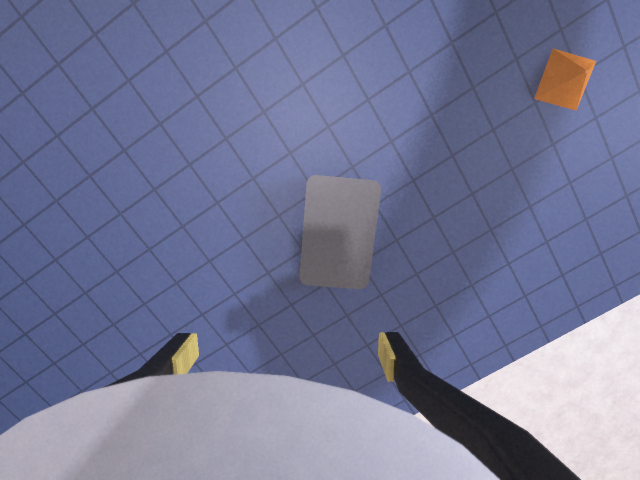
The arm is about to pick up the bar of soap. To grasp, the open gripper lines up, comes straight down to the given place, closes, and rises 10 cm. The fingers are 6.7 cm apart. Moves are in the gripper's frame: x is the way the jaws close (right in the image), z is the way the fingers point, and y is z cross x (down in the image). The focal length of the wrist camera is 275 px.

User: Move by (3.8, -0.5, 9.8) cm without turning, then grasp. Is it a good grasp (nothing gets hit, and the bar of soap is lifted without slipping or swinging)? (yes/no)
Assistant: no
